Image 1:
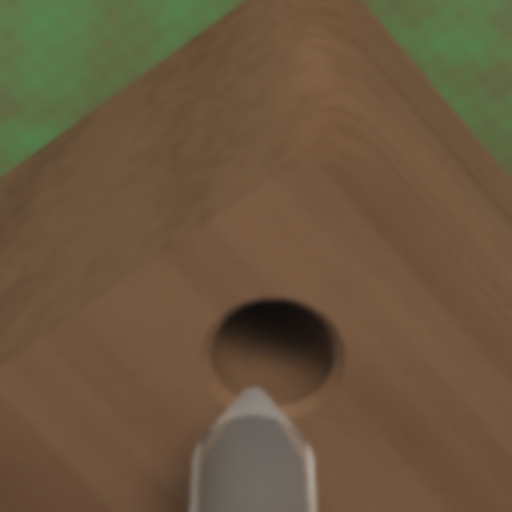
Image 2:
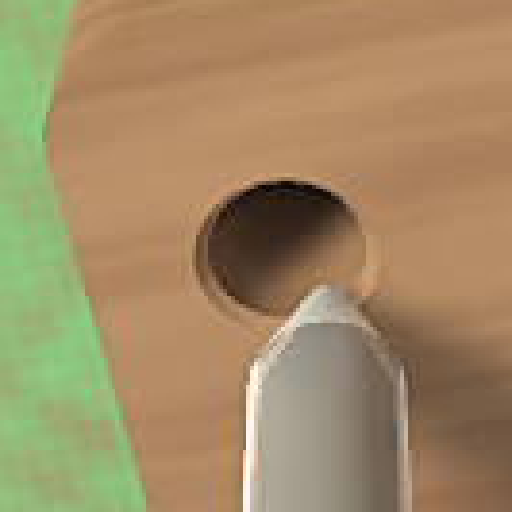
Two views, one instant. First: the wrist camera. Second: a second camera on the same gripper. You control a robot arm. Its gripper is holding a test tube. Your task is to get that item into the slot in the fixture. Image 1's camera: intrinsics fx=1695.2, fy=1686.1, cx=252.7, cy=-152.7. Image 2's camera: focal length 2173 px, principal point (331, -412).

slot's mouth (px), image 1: (273, 359)
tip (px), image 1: (253, 399)
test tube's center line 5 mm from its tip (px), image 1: (253, 444)
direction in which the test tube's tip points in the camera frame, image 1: [0.00, -0.31, 0.95]
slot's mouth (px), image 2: (286, 258)
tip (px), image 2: (327, 300)
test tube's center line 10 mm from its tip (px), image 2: (327, 421)
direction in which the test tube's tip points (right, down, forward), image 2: [0.00, -0.31, 0.95]
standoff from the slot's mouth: 0.2 mm
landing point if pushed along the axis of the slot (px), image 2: (327, 299)
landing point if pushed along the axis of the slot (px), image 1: (253, 397)

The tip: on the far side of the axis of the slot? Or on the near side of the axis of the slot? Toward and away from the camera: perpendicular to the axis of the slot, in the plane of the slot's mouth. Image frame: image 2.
far side

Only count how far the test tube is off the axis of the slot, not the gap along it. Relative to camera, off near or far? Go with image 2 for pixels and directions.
Far

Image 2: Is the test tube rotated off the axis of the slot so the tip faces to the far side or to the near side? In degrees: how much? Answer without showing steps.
0°

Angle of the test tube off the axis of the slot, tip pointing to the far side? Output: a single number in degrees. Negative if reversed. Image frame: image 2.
0

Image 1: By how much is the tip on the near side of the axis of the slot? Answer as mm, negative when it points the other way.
-3.2

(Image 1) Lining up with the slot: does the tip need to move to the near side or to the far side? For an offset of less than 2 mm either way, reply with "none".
near side
